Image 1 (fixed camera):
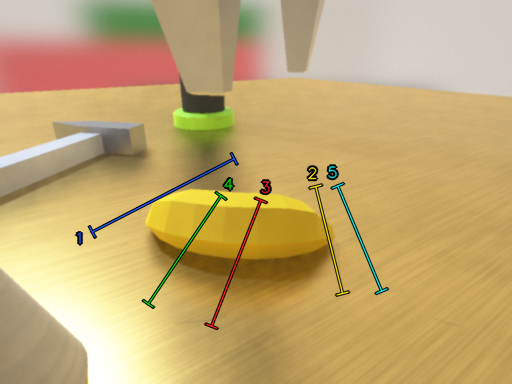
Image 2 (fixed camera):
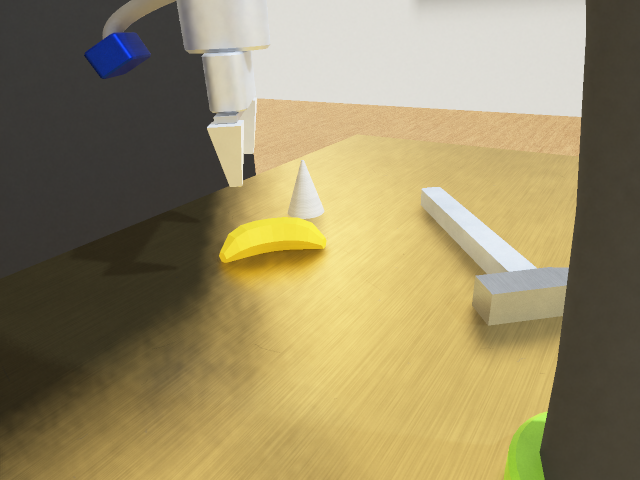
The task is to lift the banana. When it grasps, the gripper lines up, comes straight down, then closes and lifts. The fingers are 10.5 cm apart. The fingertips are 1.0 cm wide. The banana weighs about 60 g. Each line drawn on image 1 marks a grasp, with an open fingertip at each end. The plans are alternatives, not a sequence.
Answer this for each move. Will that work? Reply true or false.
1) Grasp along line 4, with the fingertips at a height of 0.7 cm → true
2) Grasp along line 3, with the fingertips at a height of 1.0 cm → true
